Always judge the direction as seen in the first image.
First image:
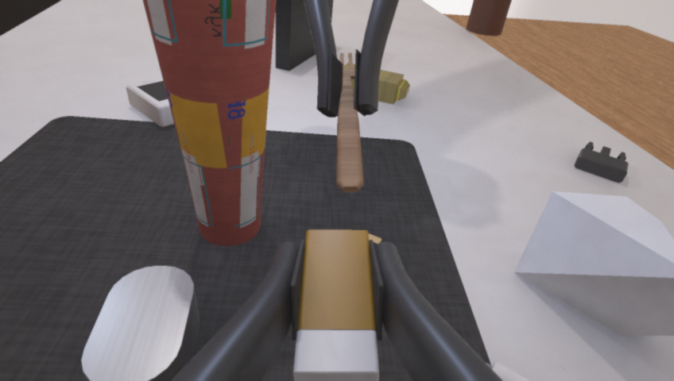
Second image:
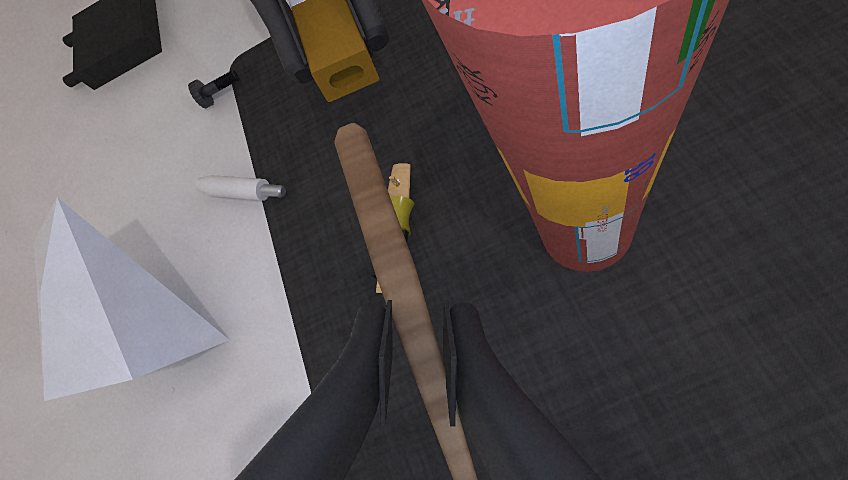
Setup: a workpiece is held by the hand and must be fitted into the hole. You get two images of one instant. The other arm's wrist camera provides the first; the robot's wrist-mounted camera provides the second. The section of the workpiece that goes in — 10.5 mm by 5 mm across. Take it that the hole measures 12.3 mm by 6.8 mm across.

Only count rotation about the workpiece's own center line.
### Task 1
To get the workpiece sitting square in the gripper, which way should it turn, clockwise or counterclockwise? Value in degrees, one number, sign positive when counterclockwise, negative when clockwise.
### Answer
13
